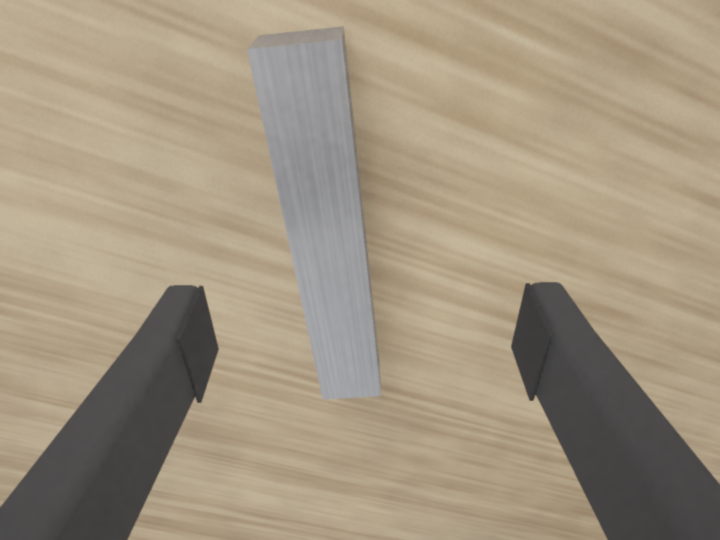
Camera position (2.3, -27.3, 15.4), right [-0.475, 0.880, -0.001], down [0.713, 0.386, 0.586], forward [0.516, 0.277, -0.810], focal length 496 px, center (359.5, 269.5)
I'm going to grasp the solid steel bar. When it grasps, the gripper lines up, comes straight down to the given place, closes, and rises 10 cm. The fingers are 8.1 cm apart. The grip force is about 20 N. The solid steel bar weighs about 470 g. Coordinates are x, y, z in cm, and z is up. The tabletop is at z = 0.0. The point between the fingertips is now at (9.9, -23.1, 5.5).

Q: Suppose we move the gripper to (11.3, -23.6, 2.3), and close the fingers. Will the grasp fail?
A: Yes.
